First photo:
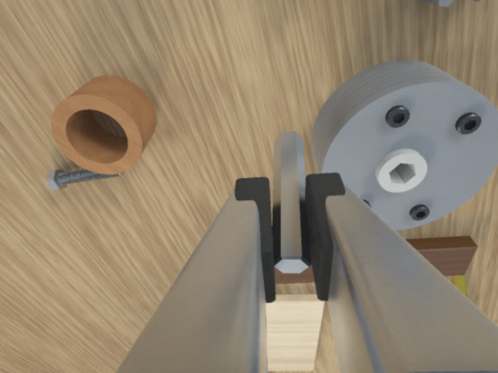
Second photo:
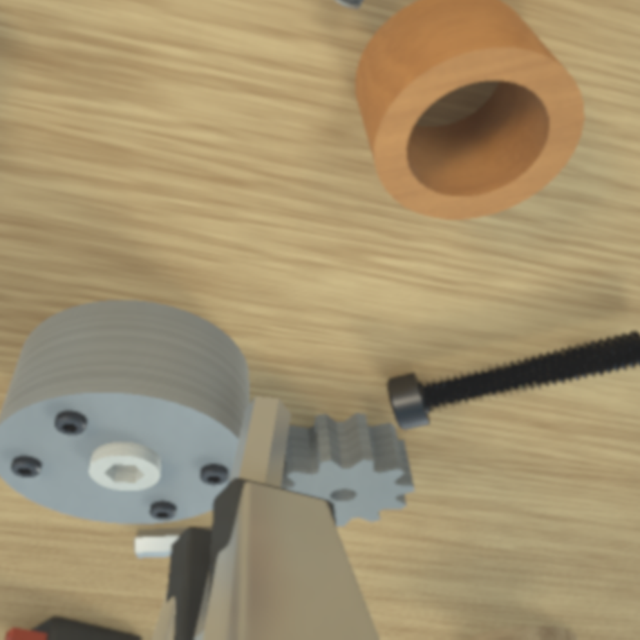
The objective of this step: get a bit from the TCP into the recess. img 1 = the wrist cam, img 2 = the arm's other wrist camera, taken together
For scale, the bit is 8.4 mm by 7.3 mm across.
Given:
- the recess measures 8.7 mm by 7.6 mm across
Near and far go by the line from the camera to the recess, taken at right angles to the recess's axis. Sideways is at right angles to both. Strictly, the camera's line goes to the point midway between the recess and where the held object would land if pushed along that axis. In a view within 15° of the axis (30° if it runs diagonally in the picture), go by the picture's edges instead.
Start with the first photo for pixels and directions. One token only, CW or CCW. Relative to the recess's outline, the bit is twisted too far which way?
CCW
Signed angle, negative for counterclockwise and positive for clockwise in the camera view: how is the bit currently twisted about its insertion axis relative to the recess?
-11°
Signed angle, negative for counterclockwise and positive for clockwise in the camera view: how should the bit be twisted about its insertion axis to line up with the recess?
11°
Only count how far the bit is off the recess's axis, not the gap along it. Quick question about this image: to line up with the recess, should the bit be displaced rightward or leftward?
It should be displaced rightward.
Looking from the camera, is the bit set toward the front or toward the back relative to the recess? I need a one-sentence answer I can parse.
It is set toward the front.
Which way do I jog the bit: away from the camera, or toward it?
away
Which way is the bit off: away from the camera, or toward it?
toward
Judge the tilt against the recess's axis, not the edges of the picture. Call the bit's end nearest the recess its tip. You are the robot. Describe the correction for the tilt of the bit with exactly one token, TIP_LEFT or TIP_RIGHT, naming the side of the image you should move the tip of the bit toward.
TIP_LEFT
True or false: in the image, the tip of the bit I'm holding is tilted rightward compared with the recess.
True
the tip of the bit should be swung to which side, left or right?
left
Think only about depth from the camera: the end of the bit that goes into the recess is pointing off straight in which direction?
Toward the camera
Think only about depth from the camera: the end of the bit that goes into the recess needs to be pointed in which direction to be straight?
Away from the camera
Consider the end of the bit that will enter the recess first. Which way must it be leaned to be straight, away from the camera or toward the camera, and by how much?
Away from the camera, 10°
